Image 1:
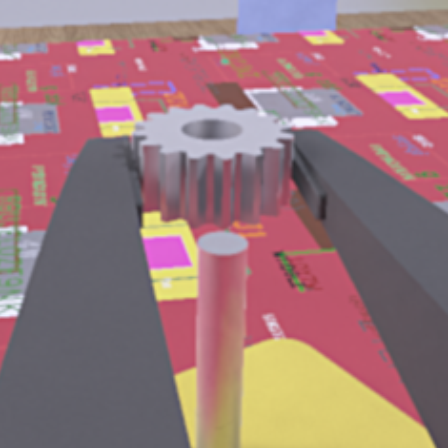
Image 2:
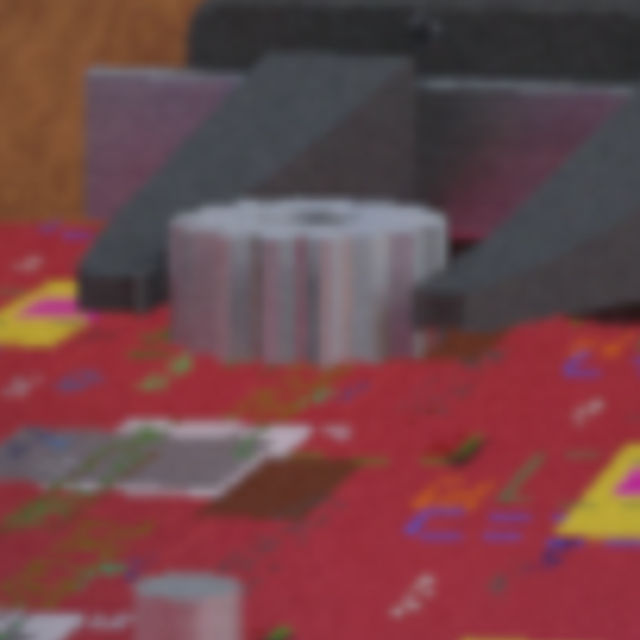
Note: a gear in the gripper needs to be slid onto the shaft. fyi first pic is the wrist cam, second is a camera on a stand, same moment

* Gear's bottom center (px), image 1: (211, 195)
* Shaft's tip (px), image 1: (222, 242)
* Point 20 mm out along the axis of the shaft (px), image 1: (224, 164)
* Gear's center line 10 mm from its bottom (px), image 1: (211, 148)
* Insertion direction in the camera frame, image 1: [0.01, 0.93, 0.35]
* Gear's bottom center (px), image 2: (308, 341)
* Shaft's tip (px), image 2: (187, 586)
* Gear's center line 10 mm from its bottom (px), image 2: (308, 253)
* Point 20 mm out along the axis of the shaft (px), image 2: (187, 403)
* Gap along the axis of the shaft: 2.32 cm
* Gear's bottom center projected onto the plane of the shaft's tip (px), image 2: (308, 544)
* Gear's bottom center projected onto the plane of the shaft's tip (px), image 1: (209, 296)

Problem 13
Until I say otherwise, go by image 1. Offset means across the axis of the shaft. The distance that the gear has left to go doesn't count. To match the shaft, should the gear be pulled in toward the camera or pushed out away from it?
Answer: Pushed out

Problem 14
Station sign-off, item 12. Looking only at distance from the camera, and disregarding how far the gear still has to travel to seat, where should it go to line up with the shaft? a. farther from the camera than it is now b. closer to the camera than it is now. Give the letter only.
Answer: a

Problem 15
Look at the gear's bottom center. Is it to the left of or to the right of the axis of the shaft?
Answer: Left

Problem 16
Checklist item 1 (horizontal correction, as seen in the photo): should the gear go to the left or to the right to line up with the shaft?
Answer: Right

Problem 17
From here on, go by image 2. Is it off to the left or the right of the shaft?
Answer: right

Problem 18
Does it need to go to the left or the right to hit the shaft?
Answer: left
